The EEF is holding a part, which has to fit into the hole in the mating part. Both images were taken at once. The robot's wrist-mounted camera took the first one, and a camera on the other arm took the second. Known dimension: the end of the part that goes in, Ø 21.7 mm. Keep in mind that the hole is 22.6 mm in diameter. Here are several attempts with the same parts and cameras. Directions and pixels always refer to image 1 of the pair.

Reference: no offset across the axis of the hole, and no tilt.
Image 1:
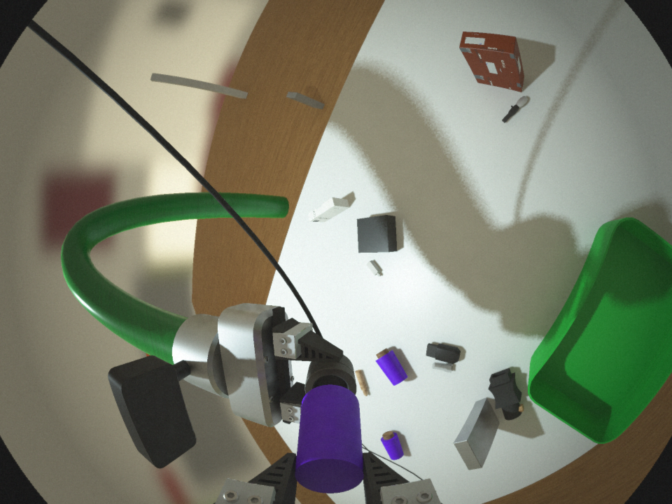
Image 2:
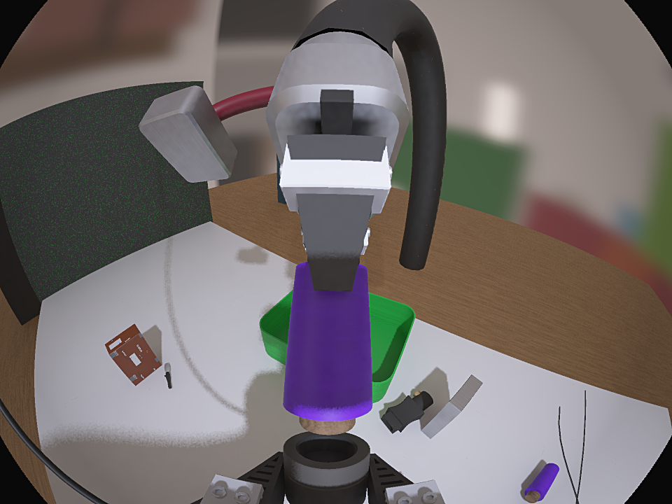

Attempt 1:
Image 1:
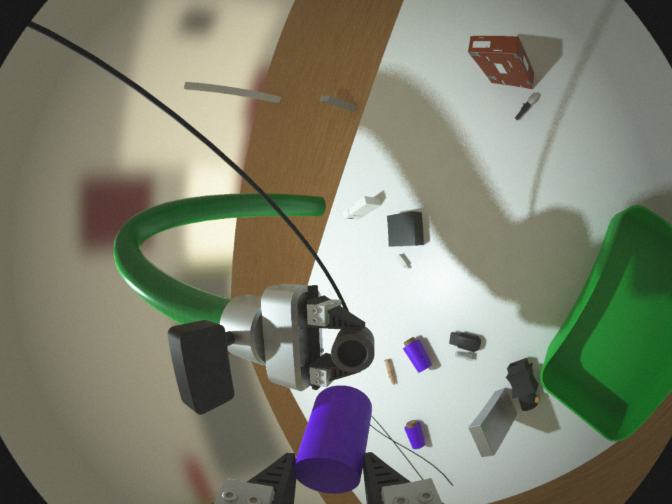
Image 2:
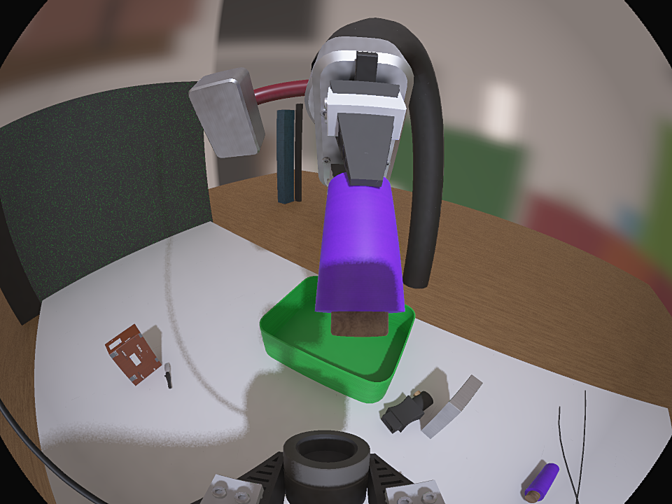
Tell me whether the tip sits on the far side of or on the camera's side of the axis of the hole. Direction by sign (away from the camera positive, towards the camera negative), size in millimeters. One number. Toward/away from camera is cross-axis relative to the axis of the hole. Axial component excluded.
+11
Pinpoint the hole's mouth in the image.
(352, 354)
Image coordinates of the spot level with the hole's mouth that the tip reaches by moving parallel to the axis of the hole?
(352, 366)

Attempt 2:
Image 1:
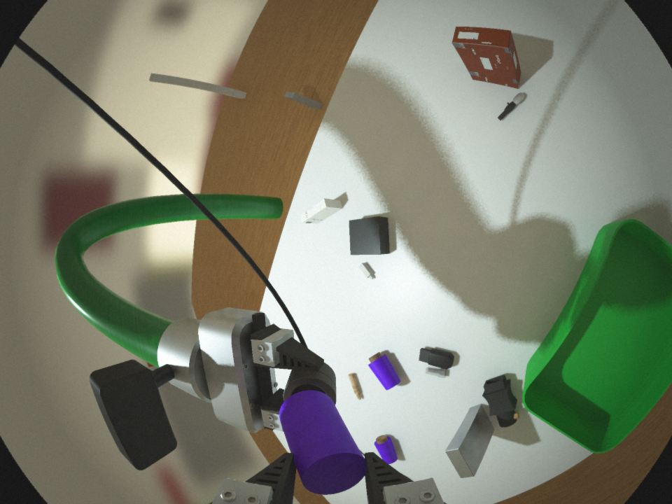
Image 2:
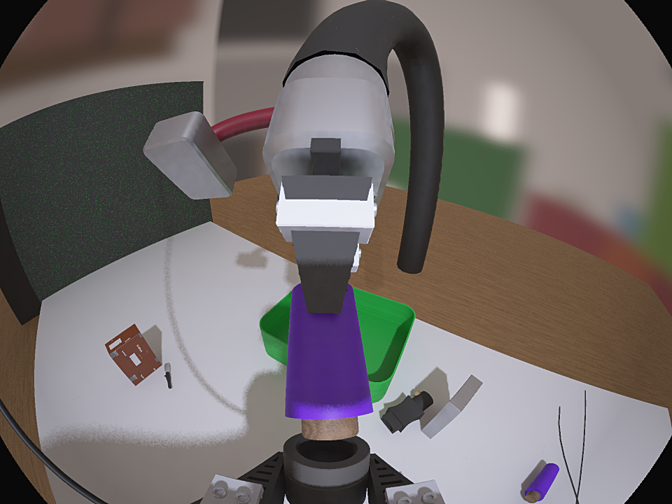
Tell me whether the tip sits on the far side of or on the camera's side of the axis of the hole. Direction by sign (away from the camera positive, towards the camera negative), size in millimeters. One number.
+2
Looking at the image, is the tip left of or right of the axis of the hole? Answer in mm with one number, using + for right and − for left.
-2
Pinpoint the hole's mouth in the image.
(309, 399)
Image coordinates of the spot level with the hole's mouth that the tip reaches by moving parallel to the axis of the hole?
(306, 401)

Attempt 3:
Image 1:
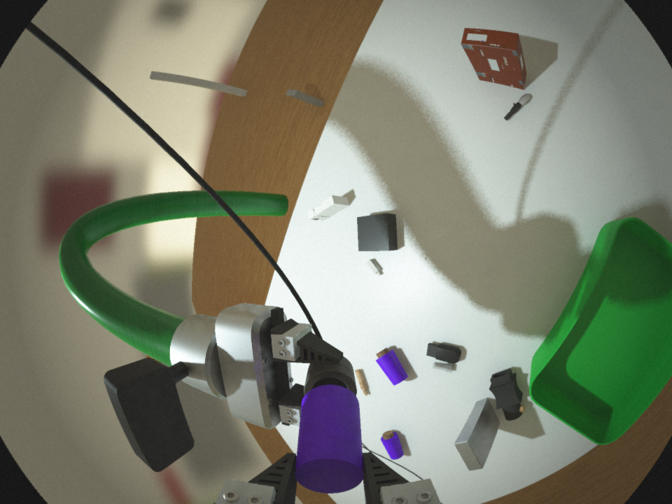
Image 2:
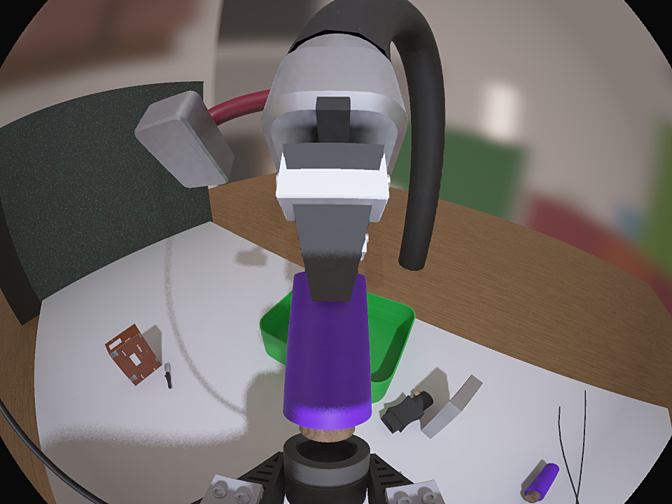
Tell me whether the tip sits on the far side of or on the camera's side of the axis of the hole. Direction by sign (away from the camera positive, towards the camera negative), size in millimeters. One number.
0
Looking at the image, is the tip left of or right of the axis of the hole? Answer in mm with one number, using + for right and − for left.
0
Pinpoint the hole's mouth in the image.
(330, 392)
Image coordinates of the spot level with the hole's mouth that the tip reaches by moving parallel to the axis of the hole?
(330, 392)

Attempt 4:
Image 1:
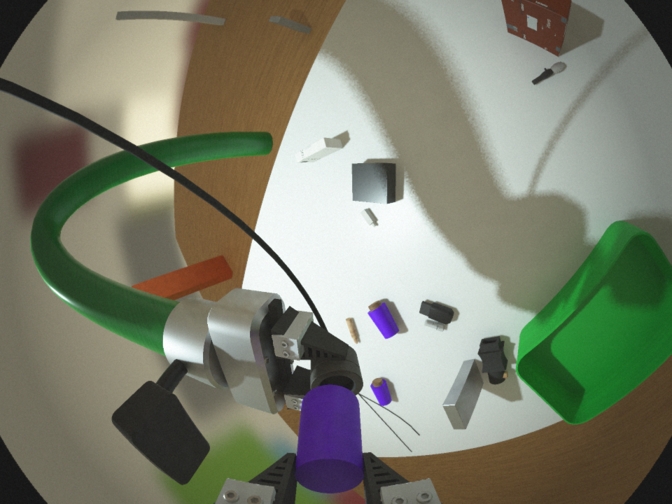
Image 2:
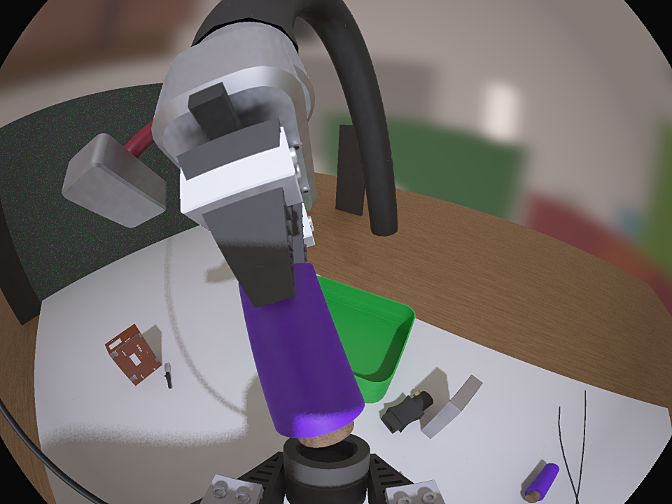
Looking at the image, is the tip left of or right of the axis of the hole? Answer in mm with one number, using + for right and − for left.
-5
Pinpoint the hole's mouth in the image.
(337, 387)
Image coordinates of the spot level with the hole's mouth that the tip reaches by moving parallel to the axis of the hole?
(329, 388)

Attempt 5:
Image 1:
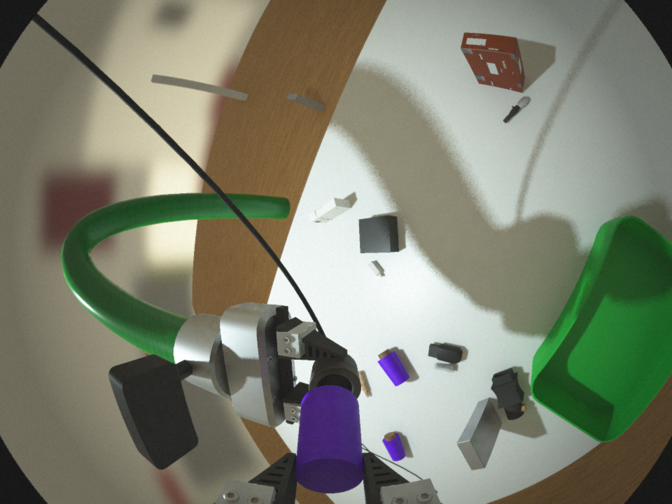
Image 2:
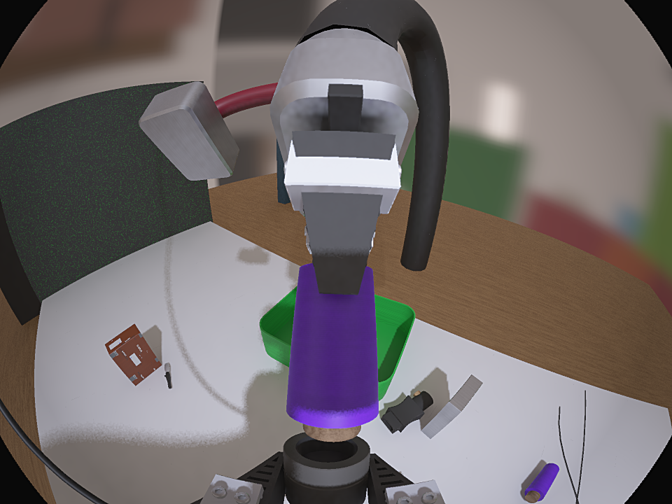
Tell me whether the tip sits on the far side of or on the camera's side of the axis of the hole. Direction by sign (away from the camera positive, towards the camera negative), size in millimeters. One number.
+2
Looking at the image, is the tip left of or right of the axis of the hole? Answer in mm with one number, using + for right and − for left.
-3
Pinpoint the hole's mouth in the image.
(335, 389)
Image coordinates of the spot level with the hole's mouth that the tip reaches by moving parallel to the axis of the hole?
(330, 391)
